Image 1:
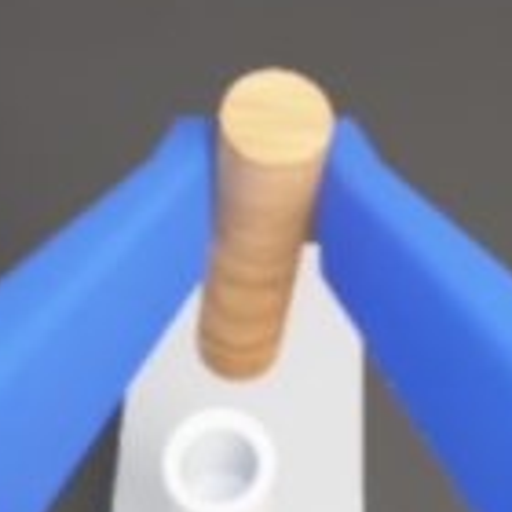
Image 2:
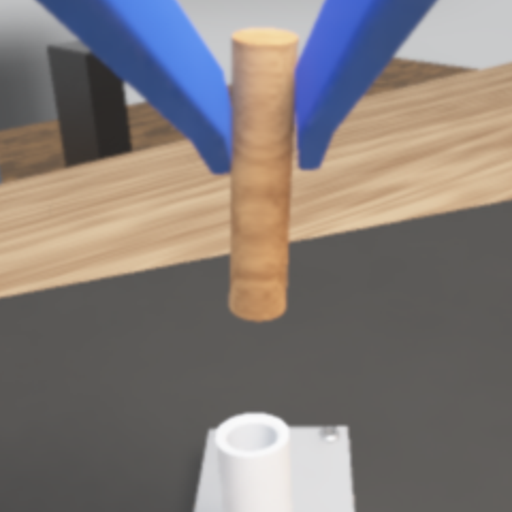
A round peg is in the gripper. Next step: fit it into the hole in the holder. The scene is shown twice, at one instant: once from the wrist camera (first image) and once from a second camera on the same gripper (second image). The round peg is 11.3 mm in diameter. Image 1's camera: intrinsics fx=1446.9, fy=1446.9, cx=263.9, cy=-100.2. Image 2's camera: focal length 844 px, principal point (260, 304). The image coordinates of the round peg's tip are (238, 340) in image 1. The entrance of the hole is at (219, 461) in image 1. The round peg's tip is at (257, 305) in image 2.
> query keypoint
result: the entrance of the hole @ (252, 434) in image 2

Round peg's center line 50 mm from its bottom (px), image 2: (264, 56)
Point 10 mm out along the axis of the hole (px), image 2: (249, 394)
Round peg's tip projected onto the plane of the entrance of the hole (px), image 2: (265, 428)
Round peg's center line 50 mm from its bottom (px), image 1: (273, 135)
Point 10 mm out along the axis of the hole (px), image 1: (218, 428)
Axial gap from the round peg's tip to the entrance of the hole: 29.6 mm
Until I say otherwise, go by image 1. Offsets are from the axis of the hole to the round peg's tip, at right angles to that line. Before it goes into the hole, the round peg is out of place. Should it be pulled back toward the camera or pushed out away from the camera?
Pulled back
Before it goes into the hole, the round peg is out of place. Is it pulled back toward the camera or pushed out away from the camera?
Pushed out
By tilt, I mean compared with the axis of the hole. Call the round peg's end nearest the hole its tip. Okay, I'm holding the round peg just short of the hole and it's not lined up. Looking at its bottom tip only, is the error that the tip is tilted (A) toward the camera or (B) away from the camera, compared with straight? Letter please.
B
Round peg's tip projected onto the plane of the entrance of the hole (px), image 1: (239, 446)
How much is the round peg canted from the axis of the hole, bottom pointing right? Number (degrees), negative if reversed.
-4
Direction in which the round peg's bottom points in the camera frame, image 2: [-0.03, 0.86, 0.52]
